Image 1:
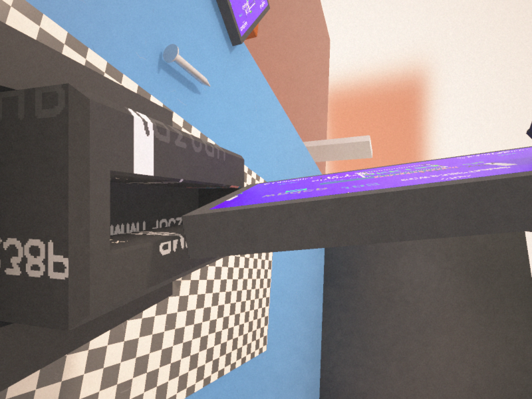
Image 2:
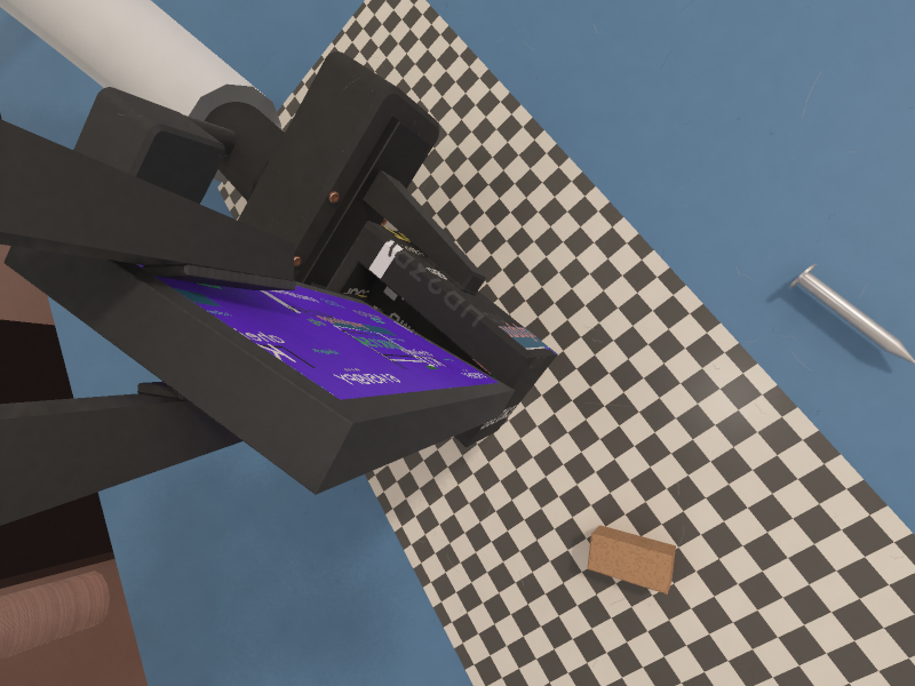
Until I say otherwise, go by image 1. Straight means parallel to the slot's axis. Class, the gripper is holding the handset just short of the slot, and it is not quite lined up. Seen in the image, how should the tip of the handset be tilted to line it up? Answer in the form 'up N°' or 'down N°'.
up 7°
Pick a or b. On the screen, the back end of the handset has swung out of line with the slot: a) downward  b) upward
b
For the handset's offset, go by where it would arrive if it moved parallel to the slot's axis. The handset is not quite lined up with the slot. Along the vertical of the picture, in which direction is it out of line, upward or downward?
Downward
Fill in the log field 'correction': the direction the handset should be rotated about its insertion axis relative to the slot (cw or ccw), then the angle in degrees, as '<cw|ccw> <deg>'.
cw 10
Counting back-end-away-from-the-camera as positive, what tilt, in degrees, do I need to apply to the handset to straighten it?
-3 degrees
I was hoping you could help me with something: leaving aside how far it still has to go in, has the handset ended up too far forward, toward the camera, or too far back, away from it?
back
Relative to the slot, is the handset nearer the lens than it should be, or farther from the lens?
Farther
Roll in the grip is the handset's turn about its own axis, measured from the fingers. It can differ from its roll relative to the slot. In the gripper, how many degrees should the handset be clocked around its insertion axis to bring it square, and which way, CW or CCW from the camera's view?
26° CCW
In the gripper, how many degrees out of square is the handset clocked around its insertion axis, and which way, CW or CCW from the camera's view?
26° CW
